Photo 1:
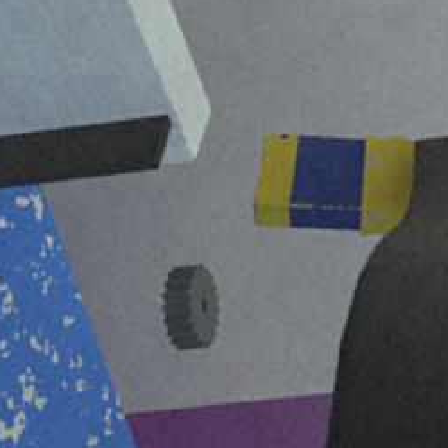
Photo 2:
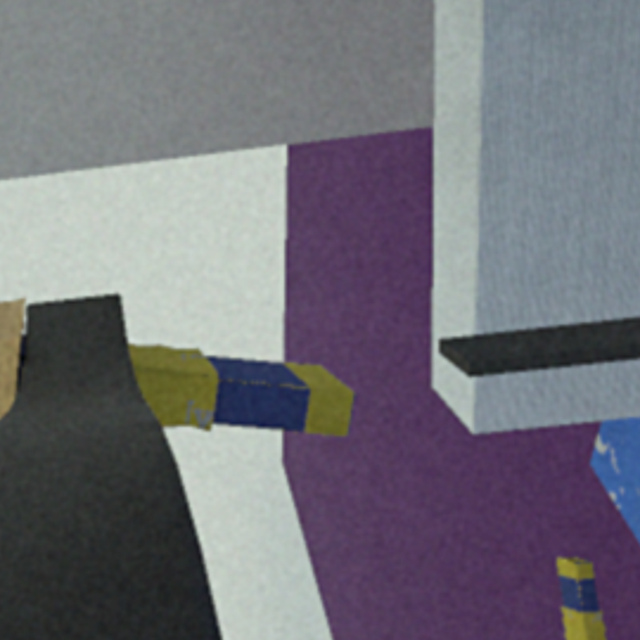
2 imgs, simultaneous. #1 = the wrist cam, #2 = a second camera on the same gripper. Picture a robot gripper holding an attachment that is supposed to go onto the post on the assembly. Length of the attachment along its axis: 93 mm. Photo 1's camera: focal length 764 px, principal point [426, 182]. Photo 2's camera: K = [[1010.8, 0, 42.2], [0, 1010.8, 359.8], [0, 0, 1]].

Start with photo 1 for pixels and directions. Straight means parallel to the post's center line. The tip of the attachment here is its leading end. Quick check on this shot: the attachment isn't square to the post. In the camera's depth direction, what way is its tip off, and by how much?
Toward the camera, 7°
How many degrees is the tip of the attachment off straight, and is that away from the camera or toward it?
7°, toward the camera
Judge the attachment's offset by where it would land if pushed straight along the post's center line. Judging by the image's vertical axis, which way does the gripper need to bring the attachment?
Up
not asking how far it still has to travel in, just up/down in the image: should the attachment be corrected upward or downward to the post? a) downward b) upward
b
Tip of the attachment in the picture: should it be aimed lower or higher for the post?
lower
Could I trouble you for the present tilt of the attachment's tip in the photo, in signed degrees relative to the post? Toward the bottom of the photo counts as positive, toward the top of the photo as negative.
-10°
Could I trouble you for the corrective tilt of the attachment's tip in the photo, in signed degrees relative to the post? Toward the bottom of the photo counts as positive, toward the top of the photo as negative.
+10°
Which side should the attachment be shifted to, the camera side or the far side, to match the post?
The far side, 11.2 mm.
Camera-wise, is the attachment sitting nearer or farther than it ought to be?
nearer
